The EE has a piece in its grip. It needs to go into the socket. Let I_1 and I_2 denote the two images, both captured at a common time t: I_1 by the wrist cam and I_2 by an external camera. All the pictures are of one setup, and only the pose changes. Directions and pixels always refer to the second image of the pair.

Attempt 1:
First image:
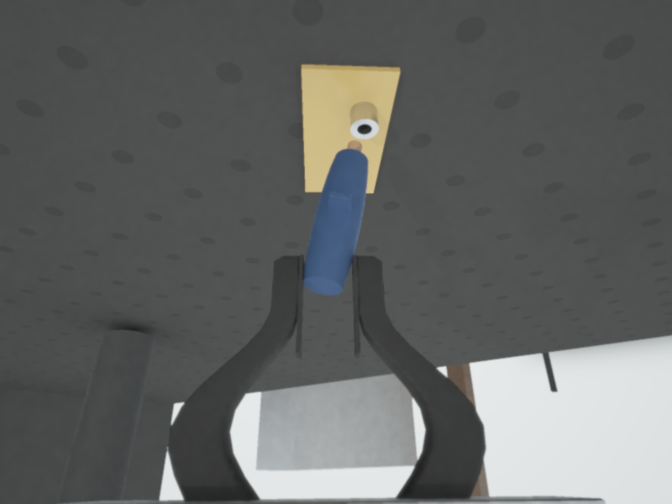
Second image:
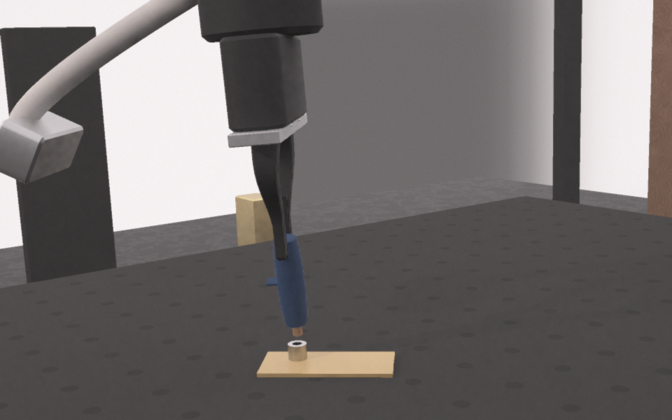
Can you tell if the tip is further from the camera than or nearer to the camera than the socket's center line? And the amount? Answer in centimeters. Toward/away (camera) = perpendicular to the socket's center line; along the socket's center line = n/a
0.4 cm nearer

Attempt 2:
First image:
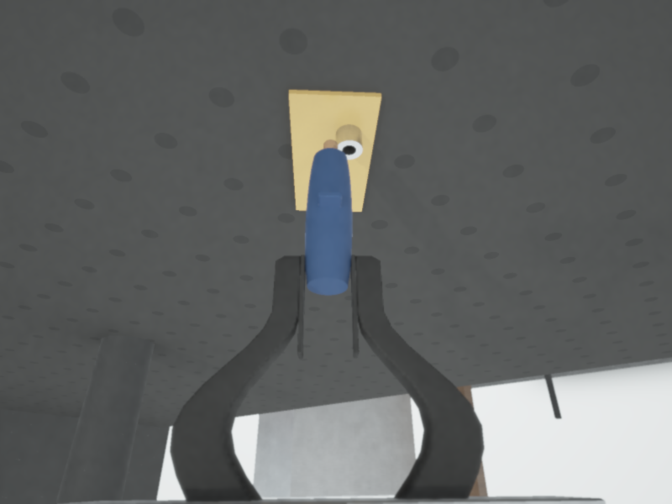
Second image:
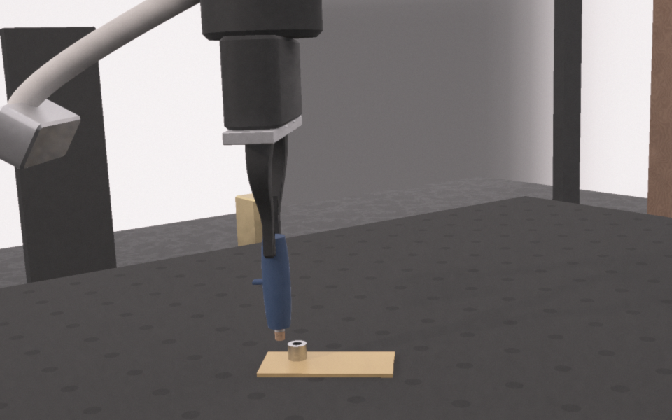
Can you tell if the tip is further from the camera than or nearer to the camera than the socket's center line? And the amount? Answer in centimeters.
0.6 cm nearer

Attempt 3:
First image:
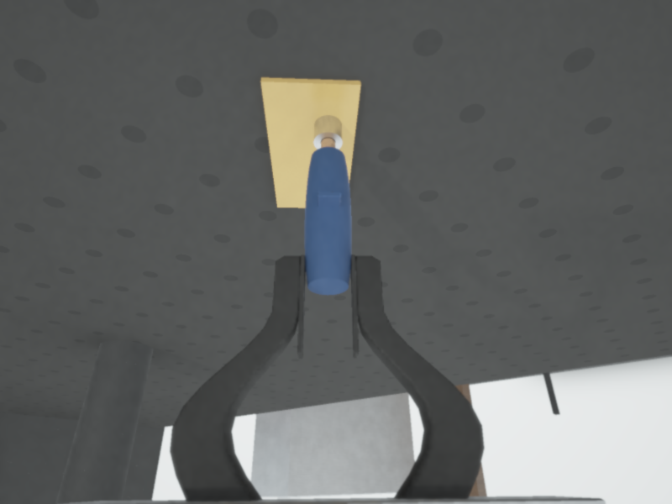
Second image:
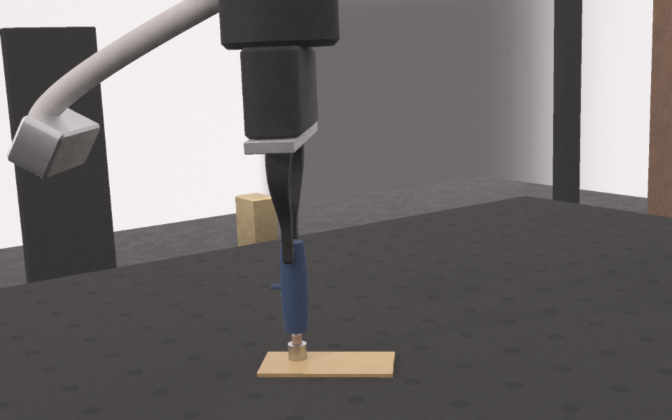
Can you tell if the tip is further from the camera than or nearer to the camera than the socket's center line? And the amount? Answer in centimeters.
0.0 cm
